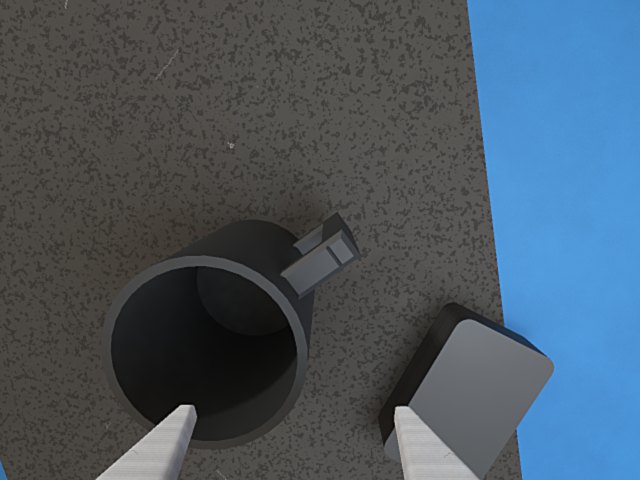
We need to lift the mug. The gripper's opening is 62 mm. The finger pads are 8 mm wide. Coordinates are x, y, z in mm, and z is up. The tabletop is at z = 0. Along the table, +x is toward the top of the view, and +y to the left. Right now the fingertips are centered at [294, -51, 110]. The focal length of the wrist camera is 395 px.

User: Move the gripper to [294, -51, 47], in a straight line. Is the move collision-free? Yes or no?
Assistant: No

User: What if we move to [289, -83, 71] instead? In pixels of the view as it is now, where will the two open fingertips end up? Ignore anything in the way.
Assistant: [304, 366] and [456, 367]

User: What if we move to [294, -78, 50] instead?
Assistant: [297, 333] and [432, 334]
